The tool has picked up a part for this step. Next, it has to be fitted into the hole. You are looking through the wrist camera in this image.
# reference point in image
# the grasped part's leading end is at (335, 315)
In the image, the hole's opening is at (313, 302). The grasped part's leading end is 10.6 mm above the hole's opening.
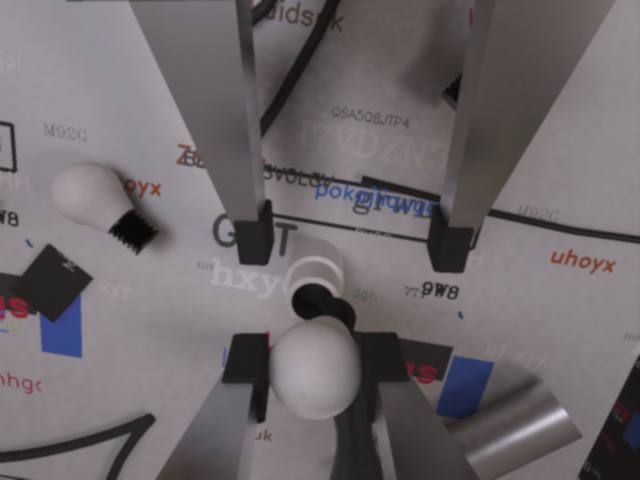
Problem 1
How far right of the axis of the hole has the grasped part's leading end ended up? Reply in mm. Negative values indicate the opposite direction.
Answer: 7.9
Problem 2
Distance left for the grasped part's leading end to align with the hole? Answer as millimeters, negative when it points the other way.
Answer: 7.9
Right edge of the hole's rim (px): (334, 303)
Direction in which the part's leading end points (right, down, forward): [0.23, -0.27, 0.93]
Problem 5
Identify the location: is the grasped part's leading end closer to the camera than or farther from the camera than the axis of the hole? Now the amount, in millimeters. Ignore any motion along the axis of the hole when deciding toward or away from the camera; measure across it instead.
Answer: 1.4 mm closer
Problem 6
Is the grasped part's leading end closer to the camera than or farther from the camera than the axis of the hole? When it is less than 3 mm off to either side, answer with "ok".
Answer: ok
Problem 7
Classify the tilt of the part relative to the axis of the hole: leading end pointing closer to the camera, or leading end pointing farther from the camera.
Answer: Farther
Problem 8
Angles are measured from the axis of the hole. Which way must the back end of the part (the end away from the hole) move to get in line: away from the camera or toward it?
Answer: Away from the camera
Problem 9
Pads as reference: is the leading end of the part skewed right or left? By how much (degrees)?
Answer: 13° right
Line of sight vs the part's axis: 30°
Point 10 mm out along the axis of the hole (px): (311, 317)
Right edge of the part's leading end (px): (356, 317)
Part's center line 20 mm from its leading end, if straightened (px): (337, 351)
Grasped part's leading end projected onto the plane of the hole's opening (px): (335, 299)
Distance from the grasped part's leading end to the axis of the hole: 8.0 mm
